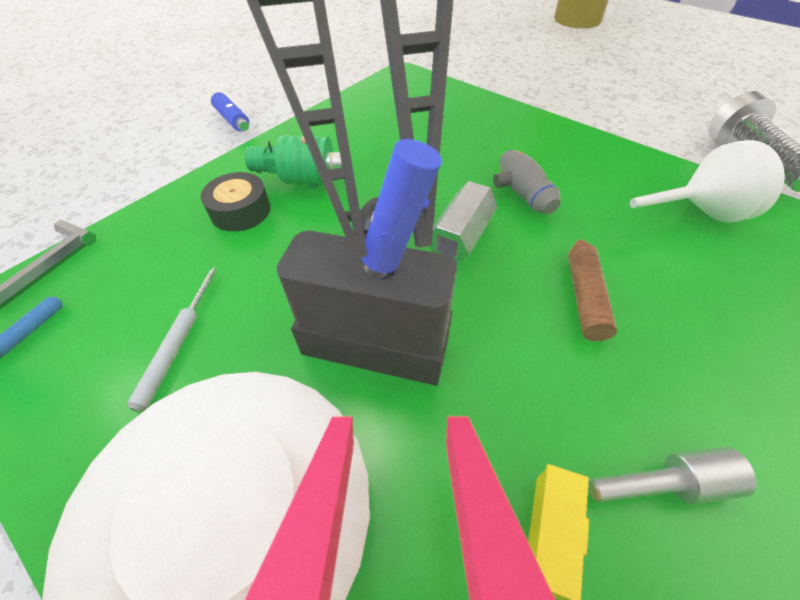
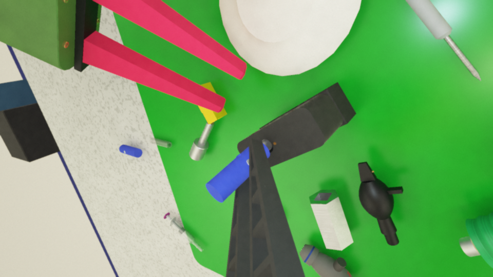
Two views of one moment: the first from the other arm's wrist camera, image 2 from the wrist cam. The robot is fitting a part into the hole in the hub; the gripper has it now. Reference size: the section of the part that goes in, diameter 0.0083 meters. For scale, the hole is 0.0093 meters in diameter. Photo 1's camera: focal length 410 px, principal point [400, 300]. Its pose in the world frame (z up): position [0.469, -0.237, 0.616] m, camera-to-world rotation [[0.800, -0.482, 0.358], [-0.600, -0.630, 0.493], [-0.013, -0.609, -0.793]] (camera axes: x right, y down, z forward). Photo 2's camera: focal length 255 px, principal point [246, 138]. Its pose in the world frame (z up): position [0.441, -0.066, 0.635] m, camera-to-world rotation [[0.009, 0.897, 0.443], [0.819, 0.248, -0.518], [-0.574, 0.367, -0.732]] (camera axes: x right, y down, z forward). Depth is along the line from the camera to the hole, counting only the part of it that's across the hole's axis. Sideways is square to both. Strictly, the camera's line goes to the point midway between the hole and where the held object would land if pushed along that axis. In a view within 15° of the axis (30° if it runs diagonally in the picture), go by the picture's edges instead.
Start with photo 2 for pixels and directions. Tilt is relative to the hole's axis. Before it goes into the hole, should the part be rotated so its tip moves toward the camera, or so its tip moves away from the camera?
It should be rotated so its tip moves away from the camera.
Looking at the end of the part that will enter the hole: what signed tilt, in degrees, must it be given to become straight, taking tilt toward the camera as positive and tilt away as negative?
-17°
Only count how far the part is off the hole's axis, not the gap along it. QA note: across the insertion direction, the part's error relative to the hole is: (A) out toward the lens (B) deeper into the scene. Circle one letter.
A
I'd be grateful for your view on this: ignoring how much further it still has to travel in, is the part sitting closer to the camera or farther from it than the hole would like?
closer
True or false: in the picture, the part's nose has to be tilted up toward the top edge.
False
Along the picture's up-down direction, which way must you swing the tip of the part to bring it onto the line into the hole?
Downward
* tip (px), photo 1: [375, 270]
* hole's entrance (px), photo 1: [384, 270]
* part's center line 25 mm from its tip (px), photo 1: [393, 221]
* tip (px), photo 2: [267, 143]
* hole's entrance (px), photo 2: [267, 147]
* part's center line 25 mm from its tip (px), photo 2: [243, 165]
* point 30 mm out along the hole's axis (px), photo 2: [242, 165]
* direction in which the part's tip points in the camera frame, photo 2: [0.66, -0.56, 0.50]
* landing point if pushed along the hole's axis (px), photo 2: [268, 143]
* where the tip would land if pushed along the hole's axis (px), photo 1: [375, 273]
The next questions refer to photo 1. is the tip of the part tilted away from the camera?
no
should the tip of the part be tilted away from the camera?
yes
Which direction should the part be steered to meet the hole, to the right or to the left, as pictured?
It should be steered to the right.
